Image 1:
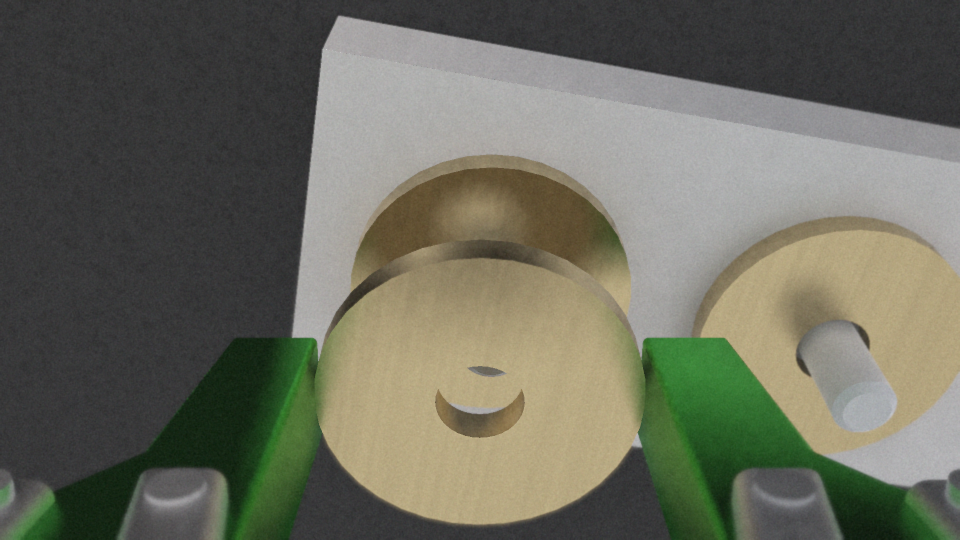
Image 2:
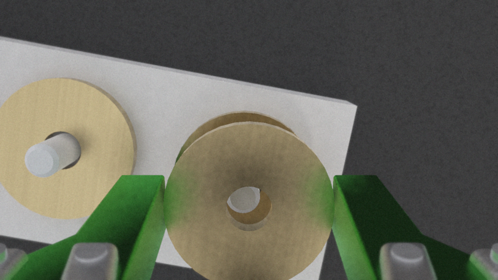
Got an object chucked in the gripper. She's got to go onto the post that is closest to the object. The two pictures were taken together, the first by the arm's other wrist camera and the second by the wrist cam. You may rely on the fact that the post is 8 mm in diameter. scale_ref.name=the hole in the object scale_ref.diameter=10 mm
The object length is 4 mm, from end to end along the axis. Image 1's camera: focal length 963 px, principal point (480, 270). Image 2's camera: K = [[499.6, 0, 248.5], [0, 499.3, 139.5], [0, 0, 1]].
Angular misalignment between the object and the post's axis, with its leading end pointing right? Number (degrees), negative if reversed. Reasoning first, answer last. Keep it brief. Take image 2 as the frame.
Leading end at (248, 203)
10 mm back along its center line: (248, 217)
If it were straight, that would be at (248, 217)
The difference has a component of 0.0 px left
At about 4.92 px/mm, that's 0.0 / 4.92 = 0.0 mm
Its rear end leans asin(0.0 / 10) = 0° that way
Answer: 0
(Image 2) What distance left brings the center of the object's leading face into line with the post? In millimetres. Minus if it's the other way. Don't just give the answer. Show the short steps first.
Leading end at (248, 203), post at (242, 197)
Gap along the axis ≈ 4.7 mm
Pushed straight on, it lands at (248, 197)
Its miss has a component of 6.0 px right
Scale that way ≈ 4.31 px/mm
Offset = 6.0 / 4.31 = 1.4 mm
Answer: 1.4
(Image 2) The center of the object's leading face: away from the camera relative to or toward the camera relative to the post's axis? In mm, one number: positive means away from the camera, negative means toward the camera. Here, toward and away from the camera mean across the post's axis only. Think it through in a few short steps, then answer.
Image 2: leading end at (248, 203), post at (242, 197)
Image 1: leading end at (480, 379), post at (491, 354)
Let g be the gap along the axis, d the offset away from image 2's camera, and s the offset to the right in image 2
s ≈ 1.4 mm
In image 2 it looks 1.1 mm out along the axis: 0.28 g + 0.96 d - 0.02 s = 1.1
In image 1 it looks 2.8 mm out along the axis: 0.57 g - 0.82 d - 0.03 s = 2.8
Solving: g = 4.7 mm, d = -0.2 mm
Answer: -0.2
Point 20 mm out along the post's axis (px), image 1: (493, 468)
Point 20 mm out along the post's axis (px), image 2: (241, 227)
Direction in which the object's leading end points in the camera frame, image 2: [0.00, -0.17, 0.99]
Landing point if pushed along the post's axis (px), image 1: (480, 356)
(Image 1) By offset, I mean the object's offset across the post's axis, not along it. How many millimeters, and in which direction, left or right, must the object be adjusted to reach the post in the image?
1.4 mm, right
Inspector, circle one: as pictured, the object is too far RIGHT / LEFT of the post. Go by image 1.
Left
